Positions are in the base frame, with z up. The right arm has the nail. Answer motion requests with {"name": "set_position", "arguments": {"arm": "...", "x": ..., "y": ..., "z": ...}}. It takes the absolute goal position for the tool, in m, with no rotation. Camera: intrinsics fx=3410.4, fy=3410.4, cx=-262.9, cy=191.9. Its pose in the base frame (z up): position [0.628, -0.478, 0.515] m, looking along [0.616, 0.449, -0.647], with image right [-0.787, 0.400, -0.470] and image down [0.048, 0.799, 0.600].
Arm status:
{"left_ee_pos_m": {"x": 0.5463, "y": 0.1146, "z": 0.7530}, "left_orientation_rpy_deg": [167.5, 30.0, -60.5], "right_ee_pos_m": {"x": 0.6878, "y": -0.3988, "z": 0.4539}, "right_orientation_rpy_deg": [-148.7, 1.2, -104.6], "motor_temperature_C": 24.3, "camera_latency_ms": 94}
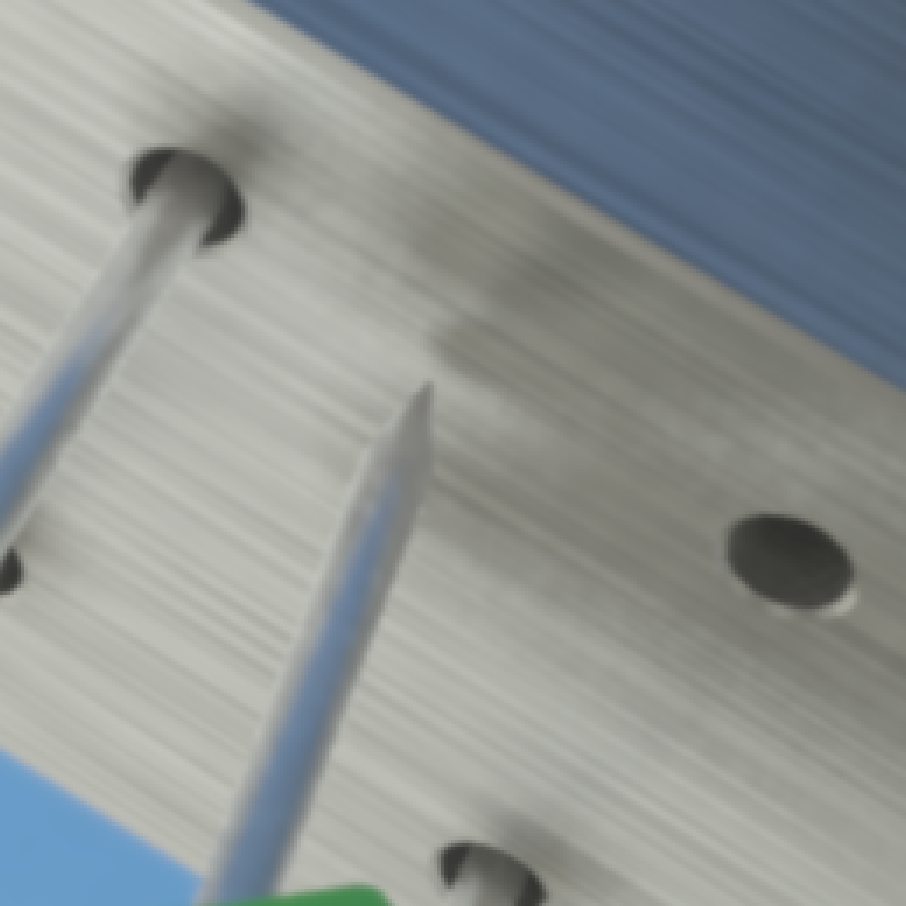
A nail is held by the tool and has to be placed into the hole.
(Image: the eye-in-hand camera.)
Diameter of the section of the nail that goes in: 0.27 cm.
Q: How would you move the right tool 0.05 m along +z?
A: {"name": "set_position", "arguments": {"arm": "right", "x": 0.6878, "y": -0.3988, "z": 0.5039}}
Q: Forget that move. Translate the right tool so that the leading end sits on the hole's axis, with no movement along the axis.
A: {"name": "set_position", "arguments": {"arm": "right", "x": 0.6774, "y": -0.3881, "z": 0.4539}}
